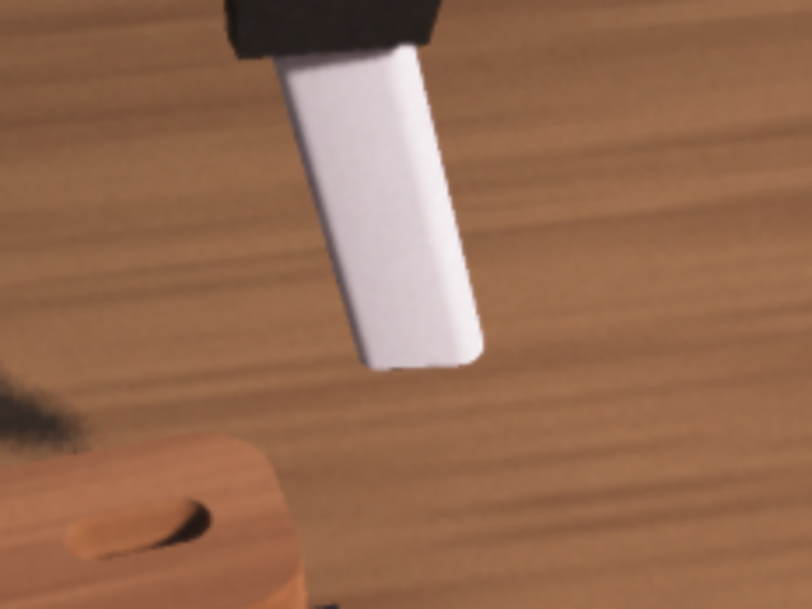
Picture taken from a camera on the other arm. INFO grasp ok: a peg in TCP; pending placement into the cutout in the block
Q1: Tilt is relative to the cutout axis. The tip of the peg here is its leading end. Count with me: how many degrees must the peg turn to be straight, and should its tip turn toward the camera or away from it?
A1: 2 degrees, toward the camera.
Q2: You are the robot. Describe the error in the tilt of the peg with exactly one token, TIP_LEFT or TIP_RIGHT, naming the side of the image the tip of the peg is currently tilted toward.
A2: TIP_RIGHT
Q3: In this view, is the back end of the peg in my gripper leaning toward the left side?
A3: Yes
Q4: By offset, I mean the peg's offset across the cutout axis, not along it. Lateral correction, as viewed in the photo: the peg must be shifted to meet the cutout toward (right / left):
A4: Left
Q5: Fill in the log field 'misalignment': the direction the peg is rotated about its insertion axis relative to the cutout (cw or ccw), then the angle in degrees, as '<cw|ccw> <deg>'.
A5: cw 24
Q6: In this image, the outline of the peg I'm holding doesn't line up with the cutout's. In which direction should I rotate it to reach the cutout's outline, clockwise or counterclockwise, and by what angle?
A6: Counterclockwise, 24°.
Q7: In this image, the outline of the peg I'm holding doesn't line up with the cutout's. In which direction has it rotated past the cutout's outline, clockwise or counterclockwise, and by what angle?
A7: Clockwise, 24°.
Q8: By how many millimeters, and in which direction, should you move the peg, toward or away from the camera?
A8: 9.8 mm toward the camera
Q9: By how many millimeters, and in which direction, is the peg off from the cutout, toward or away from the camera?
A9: 9.8 mm away from the camera
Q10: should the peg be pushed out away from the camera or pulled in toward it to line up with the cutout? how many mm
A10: pulled in toward the camera, 9.8 mm
